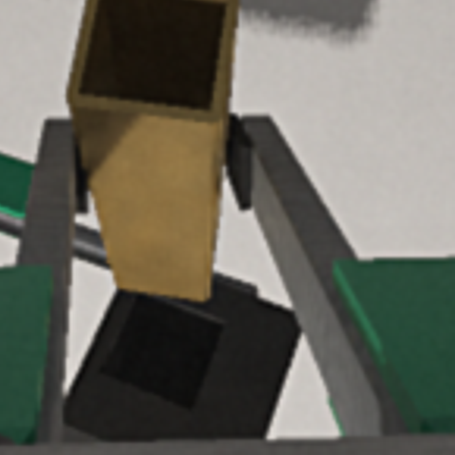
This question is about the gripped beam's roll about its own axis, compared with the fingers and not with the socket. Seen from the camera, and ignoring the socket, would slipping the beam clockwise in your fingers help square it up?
No
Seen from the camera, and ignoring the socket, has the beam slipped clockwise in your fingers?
Yes
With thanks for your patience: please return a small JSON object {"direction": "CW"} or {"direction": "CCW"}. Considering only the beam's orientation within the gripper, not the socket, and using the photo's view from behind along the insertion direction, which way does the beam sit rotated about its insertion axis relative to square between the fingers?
{"direction": "CW"}
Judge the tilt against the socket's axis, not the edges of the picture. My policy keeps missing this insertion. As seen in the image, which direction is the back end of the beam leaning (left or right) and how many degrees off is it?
Left, 2 degrees
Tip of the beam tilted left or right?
Right
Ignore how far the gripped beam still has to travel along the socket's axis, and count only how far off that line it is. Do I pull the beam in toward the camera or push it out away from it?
Pull it in toward the camera, 9.1 mm.
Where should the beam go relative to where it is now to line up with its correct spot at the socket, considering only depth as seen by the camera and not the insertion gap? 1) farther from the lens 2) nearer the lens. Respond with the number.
2
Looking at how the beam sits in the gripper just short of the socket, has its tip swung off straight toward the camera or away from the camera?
Its tip has swung 11° away from the camera.
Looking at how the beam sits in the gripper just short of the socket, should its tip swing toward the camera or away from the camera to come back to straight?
Its tip should swing 11° toward the camera.
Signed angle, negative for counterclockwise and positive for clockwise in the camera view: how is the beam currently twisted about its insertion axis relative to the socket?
-13°
